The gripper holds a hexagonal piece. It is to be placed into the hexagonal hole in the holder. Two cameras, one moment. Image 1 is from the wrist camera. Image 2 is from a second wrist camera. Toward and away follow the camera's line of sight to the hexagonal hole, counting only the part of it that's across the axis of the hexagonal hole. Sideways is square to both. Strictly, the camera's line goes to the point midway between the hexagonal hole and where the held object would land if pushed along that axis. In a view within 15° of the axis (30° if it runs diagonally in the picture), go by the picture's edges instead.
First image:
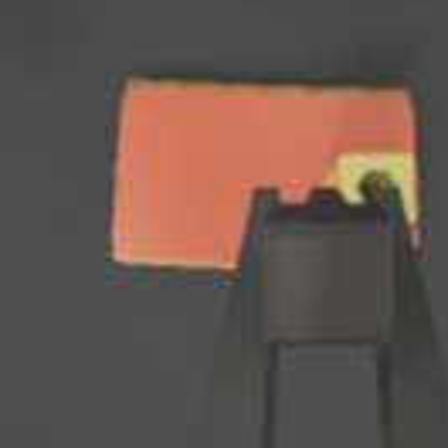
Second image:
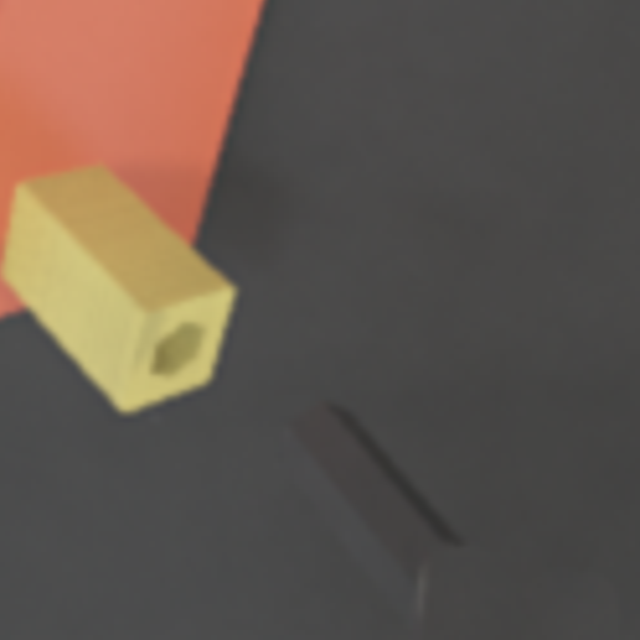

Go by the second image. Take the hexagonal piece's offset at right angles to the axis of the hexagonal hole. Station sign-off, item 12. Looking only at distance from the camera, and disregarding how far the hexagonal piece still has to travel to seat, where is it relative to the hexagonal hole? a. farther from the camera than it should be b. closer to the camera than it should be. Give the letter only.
b

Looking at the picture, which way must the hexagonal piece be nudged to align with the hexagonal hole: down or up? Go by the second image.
Down

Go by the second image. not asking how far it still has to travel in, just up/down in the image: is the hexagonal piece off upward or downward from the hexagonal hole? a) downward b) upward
b

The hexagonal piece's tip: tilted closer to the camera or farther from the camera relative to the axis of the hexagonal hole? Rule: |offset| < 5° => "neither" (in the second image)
farther

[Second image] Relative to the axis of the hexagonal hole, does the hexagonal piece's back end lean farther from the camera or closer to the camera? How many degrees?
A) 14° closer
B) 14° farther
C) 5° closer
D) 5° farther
A

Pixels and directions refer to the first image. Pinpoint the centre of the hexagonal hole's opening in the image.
[377, 188]

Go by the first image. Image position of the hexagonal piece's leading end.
[325, 208]

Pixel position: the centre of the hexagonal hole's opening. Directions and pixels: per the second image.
[177, 349]

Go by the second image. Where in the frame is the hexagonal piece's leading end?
[314, 435]

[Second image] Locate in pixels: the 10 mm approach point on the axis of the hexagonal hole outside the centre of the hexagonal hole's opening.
[233, 406]

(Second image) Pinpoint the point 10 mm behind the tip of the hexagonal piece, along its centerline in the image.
[371, 504]

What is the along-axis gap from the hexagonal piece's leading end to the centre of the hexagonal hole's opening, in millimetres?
25.8

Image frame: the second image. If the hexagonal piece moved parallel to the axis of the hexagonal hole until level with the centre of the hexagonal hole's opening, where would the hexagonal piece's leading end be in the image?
[148, 274]

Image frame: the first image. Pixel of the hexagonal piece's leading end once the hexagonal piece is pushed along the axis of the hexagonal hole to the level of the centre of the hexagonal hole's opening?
[310, 225]
